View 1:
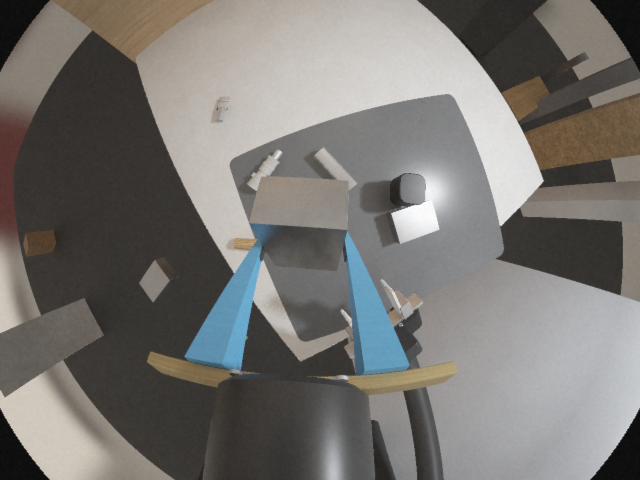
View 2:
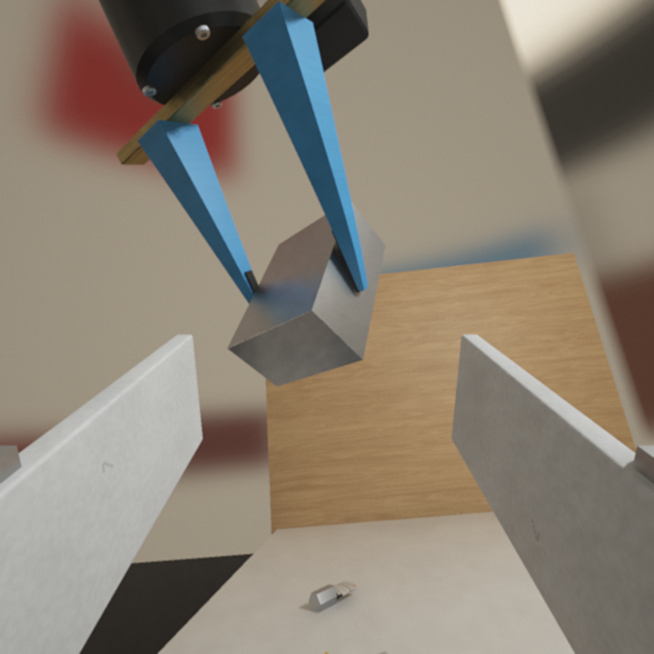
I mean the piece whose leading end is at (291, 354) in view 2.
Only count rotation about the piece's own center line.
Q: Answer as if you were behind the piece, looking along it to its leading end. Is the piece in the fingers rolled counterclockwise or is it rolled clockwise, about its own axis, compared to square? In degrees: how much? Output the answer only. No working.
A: 5 degrees clockwise
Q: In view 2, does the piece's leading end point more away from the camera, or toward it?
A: Toward
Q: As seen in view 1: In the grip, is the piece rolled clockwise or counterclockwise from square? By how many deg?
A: 5 degrees clockwise
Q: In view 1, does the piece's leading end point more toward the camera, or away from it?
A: Away
